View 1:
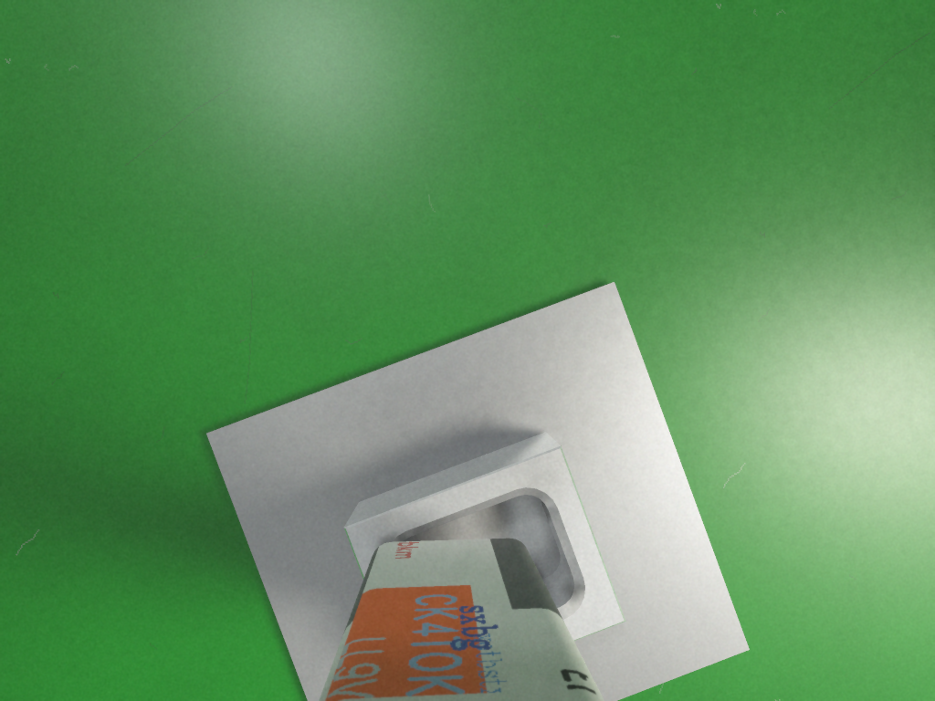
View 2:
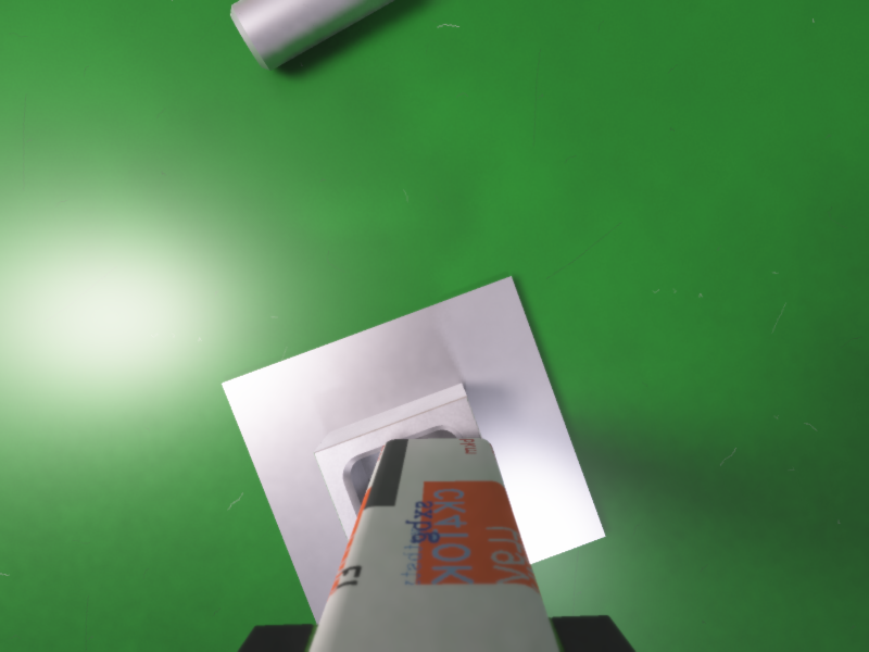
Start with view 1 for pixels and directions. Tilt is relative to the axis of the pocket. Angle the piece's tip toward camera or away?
toward

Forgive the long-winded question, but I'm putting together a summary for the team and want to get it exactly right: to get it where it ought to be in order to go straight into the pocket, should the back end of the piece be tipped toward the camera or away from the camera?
Away

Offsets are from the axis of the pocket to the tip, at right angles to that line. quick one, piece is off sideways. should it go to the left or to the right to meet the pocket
to the right

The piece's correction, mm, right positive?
7.8 mm

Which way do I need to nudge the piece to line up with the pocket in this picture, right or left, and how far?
Right, 7.8 mm

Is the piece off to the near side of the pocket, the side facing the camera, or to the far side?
far

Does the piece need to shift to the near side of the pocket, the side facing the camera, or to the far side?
near

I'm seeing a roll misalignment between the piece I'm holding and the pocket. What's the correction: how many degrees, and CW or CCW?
19° CCW
